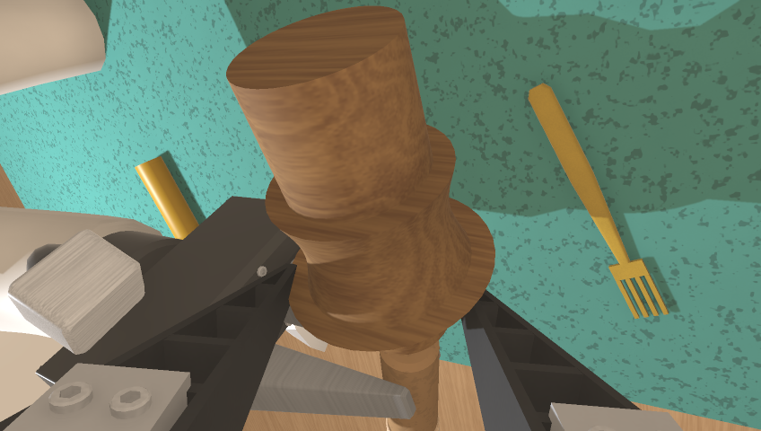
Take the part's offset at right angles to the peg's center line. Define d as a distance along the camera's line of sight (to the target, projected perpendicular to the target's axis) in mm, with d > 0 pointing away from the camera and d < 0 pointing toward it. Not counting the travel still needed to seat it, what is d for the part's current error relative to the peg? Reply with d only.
-6.8

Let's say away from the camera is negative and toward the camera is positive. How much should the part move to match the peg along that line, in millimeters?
-6.8 mm

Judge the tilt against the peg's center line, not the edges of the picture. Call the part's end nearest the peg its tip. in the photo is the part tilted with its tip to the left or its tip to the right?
right

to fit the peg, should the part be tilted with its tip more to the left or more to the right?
left

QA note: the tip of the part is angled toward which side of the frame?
Right
